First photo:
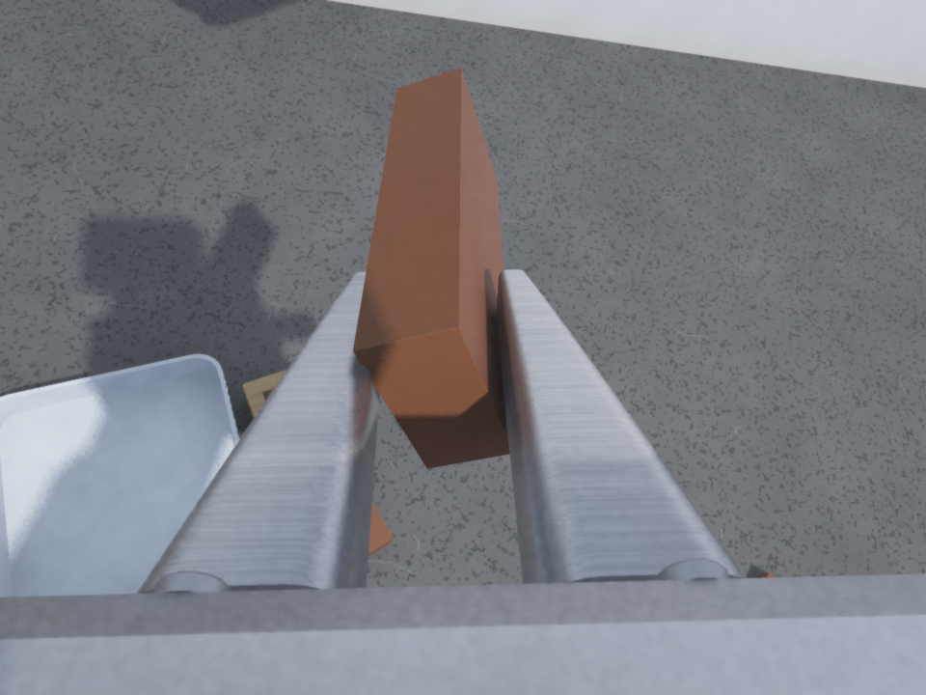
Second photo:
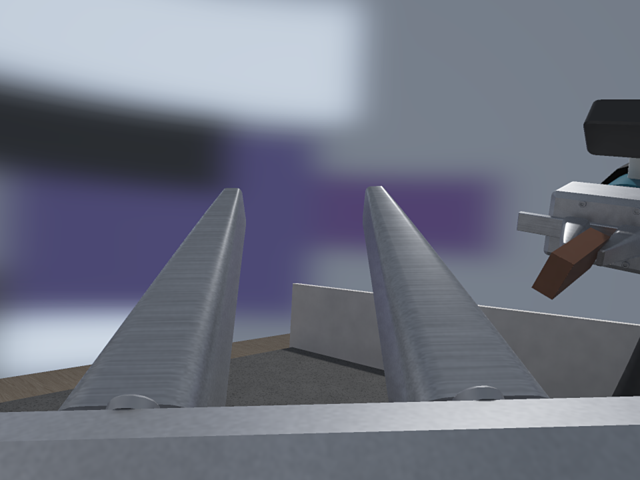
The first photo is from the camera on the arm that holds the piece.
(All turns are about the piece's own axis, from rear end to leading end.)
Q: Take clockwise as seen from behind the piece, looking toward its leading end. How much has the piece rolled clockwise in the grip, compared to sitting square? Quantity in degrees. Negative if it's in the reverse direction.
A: -18
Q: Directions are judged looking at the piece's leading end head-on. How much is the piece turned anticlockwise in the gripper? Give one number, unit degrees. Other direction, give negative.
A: -18
